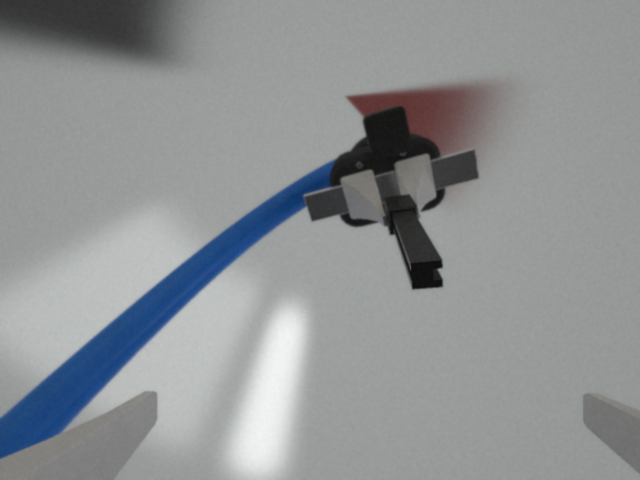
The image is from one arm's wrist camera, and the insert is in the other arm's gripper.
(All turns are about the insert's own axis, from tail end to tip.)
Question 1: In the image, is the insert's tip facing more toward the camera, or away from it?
toward
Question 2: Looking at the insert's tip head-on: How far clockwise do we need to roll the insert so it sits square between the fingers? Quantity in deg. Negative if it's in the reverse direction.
-8
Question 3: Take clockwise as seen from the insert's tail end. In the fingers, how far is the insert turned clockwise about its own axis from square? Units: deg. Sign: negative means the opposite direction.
-8
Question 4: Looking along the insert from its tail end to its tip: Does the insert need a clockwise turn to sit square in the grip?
yes
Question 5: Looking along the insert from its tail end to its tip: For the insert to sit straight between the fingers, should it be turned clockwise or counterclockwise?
clockwise
